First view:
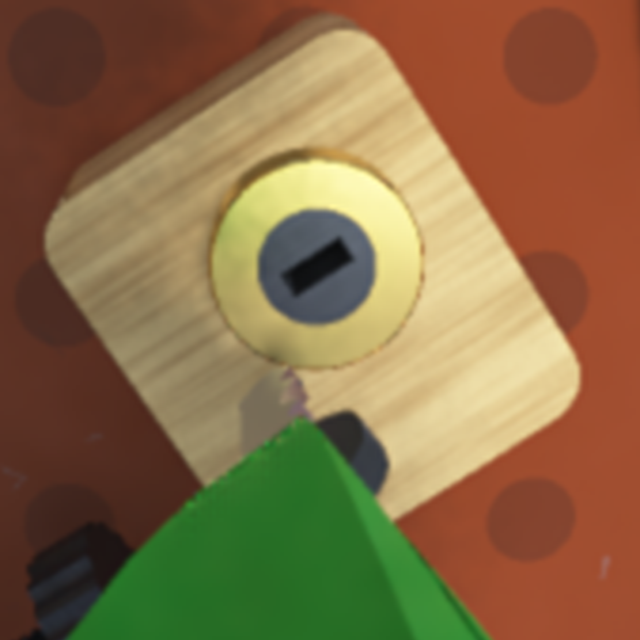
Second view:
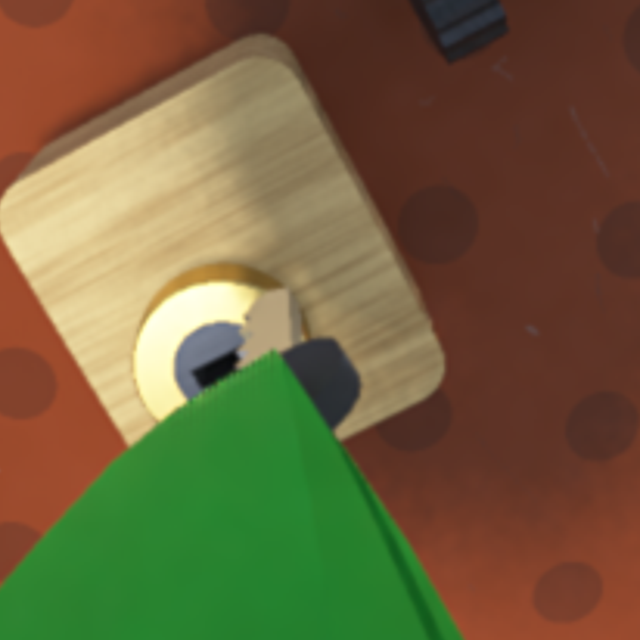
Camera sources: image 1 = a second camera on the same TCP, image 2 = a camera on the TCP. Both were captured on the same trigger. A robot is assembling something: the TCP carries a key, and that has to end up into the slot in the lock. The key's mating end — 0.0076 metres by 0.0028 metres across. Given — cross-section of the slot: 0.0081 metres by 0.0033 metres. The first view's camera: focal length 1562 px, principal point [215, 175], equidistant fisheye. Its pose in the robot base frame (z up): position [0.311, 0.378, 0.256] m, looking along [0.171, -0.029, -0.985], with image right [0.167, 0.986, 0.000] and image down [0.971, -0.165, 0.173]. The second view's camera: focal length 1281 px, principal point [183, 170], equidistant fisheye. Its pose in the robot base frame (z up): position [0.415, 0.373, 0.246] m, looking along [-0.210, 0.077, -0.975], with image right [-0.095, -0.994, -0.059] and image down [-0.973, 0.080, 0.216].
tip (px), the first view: [273, 383]
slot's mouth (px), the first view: [317, 267]
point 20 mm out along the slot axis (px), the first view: [330, 313]
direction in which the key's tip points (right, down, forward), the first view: [0.00, -0.17, 0.98]
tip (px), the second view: [268, 304]
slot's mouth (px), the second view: [222, 367]
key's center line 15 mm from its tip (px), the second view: [268, 345]
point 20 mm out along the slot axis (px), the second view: [217, 428]
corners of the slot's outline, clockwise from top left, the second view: [190, 370], [243, 344], [255, 364], [201, 390]
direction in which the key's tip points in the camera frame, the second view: [0.06, -0.22, 0.97]
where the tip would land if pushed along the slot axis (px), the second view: [267, 289]
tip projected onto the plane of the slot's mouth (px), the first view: [271, 366]
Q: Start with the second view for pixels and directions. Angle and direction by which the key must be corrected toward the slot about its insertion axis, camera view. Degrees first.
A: 5° clockwise
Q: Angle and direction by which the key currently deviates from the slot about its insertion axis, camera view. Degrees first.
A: 5° counterclockwise
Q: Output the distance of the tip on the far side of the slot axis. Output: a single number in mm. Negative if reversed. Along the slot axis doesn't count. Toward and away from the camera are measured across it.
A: -11.3
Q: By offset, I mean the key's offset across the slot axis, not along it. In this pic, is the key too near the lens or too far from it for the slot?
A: Too near
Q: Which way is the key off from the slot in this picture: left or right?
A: right
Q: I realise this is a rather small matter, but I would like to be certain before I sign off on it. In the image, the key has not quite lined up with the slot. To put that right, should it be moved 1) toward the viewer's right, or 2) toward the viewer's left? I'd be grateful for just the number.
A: 2
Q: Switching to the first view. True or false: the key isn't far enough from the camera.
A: False
